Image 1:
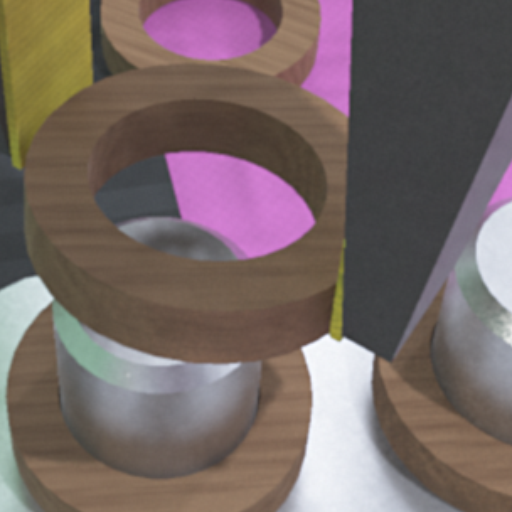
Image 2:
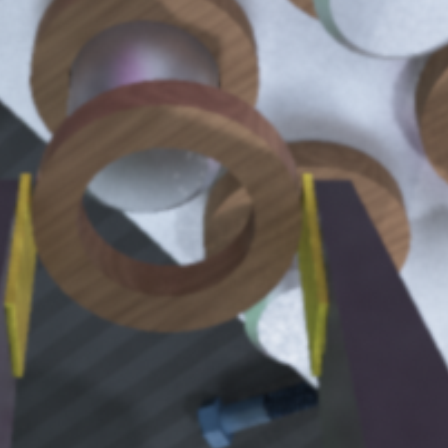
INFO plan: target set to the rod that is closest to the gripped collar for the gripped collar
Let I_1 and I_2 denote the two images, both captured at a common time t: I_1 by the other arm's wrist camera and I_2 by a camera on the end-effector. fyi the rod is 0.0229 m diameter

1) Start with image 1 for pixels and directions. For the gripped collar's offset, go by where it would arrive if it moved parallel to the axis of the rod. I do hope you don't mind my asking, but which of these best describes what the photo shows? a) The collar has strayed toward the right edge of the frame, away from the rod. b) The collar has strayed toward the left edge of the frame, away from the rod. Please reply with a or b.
a
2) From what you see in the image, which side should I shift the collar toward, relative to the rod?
The left
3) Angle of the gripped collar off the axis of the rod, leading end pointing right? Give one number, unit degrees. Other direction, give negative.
-3.0
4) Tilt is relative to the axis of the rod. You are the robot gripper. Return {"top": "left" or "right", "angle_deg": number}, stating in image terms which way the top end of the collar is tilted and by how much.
{"top": "right", "angle_deg": 3.0}
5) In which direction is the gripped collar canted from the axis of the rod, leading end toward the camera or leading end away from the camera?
toward
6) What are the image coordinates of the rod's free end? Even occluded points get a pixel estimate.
(159, 289)
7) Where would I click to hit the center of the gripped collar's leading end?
(201, 228)
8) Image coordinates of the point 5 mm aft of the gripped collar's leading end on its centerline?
(205, 192)
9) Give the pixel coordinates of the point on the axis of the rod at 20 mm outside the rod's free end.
(159, 164)
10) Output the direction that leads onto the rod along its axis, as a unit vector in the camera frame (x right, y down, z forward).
[0.02, 0.70, 0.71]
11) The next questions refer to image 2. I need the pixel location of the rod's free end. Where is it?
(142, 161)
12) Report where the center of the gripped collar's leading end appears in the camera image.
(167, 195)
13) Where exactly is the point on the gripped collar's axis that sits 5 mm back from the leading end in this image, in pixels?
(166, 215)
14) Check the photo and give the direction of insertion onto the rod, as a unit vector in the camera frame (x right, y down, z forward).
[0.00, -0.66, 0.75]
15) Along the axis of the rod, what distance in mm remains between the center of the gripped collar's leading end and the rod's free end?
10 mm
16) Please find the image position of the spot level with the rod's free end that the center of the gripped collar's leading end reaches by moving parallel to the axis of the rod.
(167, 148)
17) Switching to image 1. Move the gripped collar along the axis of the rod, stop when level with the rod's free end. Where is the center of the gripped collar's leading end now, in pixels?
(199, 289)
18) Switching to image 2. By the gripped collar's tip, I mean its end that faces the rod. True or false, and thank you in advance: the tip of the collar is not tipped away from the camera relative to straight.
False
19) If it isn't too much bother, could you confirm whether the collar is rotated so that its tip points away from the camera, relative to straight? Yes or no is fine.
Yes
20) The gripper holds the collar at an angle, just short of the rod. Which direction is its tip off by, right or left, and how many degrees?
Right, 1.6 degrees
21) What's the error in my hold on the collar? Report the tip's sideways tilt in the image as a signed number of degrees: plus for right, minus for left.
1.6°
